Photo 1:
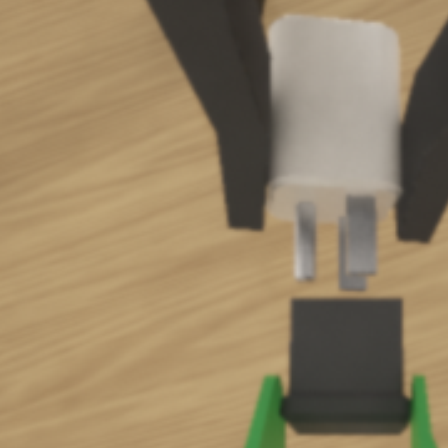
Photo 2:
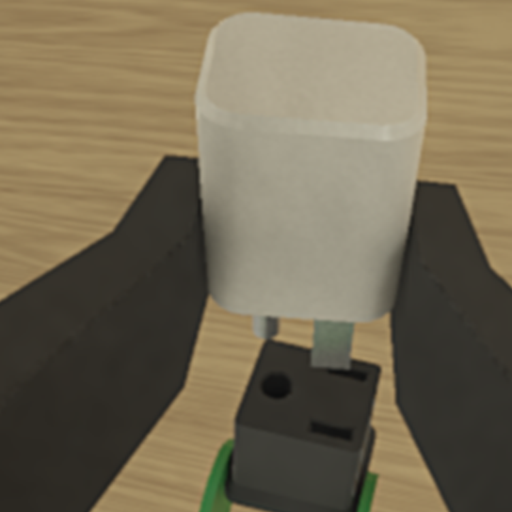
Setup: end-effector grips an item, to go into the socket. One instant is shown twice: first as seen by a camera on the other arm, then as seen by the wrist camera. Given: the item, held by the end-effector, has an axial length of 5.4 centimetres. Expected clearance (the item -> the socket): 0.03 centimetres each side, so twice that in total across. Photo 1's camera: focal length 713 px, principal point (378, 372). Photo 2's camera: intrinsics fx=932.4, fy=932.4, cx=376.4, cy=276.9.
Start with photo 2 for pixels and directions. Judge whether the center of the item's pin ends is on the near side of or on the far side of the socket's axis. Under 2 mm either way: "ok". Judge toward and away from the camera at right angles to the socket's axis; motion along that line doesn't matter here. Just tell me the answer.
Far side
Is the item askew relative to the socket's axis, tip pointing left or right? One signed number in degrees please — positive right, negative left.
2
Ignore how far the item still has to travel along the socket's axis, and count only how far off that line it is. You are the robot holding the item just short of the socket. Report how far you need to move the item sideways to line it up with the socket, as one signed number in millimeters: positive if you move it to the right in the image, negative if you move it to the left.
+2.6 mm
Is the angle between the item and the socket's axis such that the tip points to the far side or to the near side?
Far side
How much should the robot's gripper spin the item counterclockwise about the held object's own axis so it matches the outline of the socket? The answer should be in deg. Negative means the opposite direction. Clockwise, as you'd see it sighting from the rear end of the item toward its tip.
-11
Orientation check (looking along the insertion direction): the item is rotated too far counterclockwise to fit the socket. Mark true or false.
True
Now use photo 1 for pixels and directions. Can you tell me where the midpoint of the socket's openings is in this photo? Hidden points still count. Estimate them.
(348, 312)
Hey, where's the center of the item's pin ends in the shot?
(333, 282)
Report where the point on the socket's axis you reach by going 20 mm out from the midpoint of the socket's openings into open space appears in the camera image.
(349, 220)
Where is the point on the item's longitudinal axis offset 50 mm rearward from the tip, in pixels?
(331, 65)
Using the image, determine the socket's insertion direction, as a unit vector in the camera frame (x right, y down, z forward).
[0.00, 0.98, -0.21]
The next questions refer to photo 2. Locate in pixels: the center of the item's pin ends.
(301, 332)
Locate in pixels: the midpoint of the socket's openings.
(310, 393)
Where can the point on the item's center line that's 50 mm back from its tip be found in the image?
(314, 93)
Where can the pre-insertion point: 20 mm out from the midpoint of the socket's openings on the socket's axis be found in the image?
(319, 314)
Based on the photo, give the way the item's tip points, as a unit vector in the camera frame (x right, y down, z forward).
[-0.09, 0.65, 0.75]
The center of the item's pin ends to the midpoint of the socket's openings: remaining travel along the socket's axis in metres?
0.0082 m
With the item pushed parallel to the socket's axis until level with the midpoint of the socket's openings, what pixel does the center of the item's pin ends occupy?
(298, 363)
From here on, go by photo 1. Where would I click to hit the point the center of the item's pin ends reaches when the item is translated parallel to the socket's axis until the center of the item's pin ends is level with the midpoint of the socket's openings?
(332, 319)
